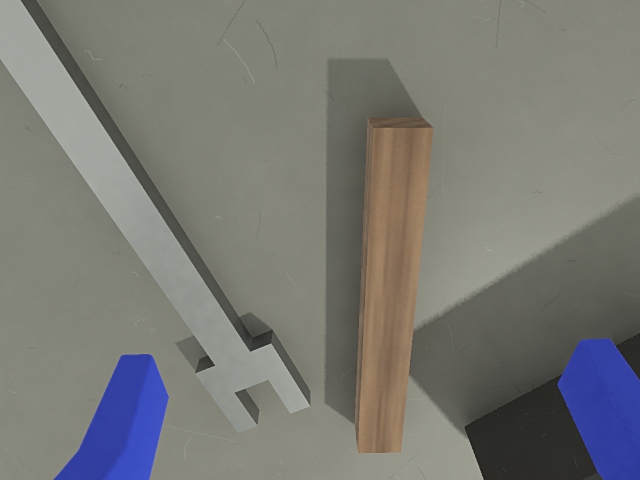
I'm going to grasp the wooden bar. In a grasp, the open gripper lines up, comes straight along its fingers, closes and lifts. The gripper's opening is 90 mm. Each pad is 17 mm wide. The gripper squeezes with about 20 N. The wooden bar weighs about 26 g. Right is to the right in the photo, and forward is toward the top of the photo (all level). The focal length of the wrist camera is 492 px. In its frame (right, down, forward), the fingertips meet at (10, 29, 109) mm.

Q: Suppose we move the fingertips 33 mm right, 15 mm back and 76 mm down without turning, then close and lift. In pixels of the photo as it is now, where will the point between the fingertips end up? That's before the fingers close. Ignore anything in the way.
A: (430, 266)

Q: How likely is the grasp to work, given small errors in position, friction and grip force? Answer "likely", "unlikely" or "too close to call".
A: likely
